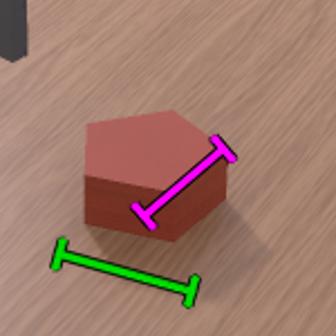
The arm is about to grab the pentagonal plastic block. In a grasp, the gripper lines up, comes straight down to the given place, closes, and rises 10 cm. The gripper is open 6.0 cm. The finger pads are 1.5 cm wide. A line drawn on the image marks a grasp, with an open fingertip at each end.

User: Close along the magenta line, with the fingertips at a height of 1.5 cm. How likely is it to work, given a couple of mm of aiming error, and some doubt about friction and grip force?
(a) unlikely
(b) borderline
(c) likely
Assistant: c
